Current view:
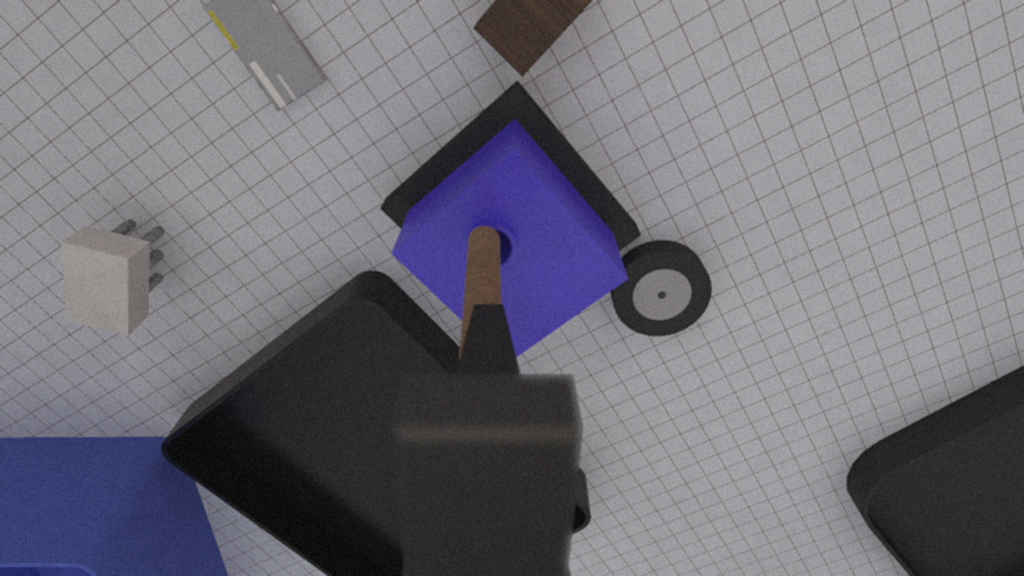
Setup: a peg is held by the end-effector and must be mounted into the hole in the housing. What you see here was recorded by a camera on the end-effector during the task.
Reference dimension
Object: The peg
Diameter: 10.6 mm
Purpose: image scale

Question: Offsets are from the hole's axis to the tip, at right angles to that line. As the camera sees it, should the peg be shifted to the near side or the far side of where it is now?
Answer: the far side
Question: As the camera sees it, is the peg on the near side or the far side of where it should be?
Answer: the near side
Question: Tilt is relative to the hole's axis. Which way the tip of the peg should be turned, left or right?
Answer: It should be turned to the right.
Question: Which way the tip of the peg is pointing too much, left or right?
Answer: It points too much to the left.
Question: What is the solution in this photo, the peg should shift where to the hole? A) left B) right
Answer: B
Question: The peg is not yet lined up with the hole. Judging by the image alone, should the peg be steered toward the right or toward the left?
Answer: Toward the right
